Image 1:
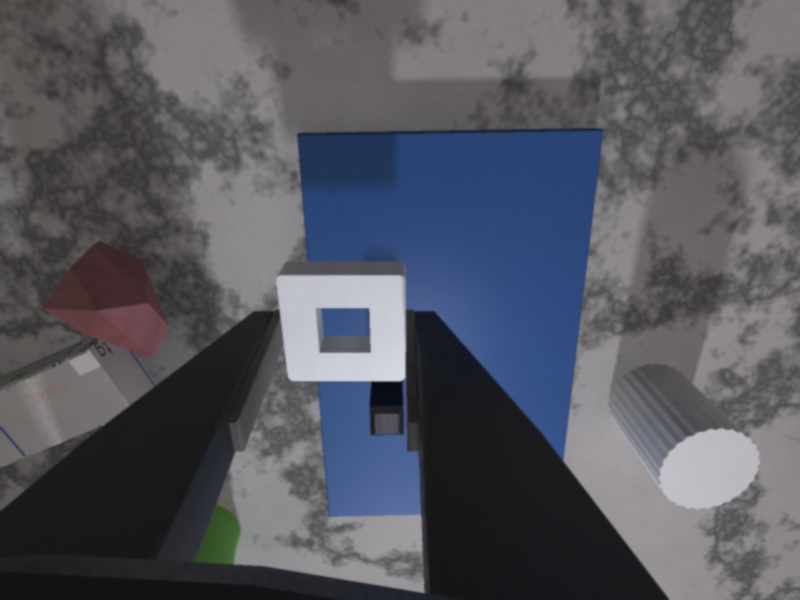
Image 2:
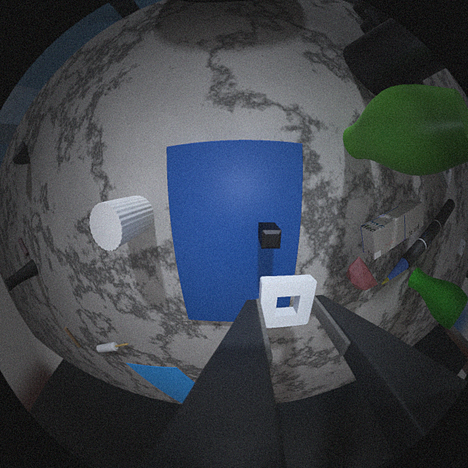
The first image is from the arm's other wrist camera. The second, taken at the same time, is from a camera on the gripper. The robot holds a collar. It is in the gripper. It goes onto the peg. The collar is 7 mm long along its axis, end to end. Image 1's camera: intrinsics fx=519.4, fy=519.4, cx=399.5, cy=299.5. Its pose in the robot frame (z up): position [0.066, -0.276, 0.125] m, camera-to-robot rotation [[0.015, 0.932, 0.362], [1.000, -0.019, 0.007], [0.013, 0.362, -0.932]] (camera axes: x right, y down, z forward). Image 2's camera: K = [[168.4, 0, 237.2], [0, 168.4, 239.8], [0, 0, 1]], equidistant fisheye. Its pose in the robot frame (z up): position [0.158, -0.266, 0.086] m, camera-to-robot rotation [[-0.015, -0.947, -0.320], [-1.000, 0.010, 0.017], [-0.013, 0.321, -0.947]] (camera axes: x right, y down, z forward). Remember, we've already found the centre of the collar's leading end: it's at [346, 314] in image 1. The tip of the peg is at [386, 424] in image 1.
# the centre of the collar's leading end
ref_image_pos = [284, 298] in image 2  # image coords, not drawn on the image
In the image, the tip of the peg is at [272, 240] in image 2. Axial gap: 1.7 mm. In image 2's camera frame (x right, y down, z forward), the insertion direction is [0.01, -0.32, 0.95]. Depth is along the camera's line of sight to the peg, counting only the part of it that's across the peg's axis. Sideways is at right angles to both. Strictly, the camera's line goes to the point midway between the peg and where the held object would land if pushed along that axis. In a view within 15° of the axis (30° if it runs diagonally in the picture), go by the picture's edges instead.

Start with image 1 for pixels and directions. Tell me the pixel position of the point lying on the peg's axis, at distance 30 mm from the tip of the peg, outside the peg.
[385, 522]
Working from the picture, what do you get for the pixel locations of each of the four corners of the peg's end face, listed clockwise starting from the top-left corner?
[374, 414], [398, 413], [398, 433], [375, 434]
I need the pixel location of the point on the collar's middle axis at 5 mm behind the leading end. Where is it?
[344, 326]
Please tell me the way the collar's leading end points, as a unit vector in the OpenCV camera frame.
[0.00, -0.47, 0.88]
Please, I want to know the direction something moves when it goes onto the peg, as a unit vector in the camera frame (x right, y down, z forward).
[-0.01, -0.36, 0.93]
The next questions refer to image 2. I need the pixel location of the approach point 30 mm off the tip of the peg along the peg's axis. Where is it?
[293, 280]
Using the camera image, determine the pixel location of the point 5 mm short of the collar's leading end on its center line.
[286, 304]
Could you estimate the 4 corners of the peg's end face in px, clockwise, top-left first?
[265, 234], [279, 234], [278, 246], [265, 247]
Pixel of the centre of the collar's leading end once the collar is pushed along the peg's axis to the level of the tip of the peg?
[283, 296]
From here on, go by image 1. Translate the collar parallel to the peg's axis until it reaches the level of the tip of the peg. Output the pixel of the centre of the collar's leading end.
[347, 311]
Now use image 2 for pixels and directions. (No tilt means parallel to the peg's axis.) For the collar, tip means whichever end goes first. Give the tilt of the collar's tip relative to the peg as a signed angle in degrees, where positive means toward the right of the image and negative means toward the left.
-4°
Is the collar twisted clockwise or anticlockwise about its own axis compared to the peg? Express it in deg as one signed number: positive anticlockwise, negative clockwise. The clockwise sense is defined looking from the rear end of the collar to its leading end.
-1
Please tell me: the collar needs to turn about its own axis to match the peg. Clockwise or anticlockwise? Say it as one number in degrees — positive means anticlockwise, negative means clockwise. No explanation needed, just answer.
1
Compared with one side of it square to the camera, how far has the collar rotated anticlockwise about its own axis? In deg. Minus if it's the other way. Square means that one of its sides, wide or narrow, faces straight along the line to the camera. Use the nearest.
-27
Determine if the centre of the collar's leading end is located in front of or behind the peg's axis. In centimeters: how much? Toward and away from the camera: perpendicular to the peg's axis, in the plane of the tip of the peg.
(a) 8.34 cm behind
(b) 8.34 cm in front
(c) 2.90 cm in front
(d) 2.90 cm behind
d
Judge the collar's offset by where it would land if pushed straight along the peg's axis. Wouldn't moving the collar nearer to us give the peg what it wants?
Yes
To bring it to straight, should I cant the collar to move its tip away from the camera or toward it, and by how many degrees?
Tip toward the camera, 6°
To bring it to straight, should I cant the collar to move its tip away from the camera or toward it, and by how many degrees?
Tip toward the camera, 6°
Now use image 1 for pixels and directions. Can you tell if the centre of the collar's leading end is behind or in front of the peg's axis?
In front
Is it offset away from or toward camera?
Toward
